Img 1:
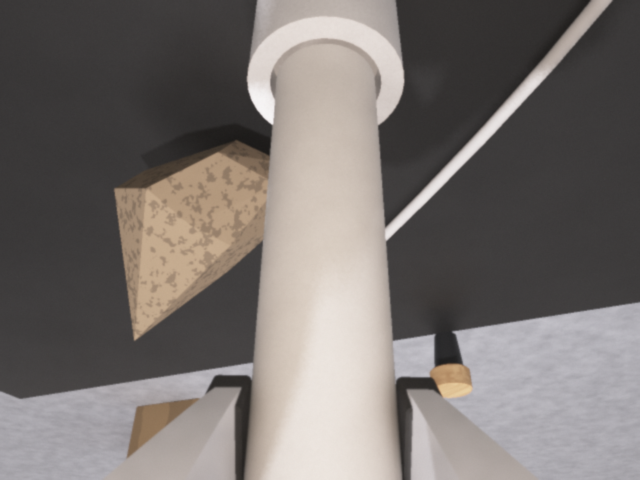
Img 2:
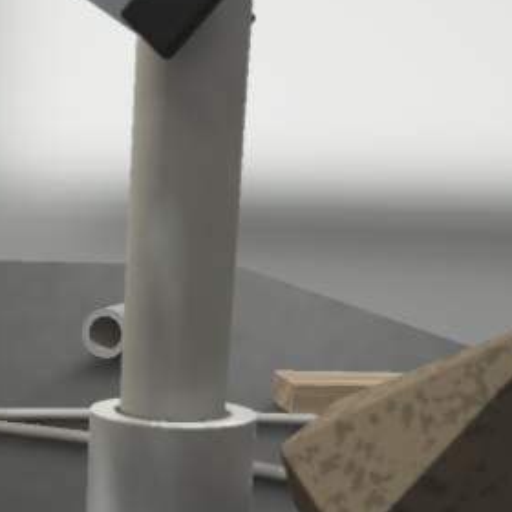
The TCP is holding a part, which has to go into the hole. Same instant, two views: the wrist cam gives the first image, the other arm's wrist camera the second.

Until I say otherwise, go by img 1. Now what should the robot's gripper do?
It's lined up and straight, so slide it straight in.
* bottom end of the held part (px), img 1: (325, 85)
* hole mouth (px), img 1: (325, 86)
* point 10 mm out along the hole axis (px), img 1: (325, 110)
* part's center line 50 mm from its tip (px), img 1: (324, 228)
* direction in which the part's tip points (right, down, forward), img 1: [0.01, -0.82, 0.57]
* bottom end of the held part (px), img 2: (172, 410)
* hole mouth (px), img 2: (172, 411)
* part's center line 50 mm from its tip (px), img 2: (182, 217)
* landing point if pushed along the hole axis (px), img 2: (172, 410)
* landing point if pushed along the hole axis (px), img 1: (325, 85)
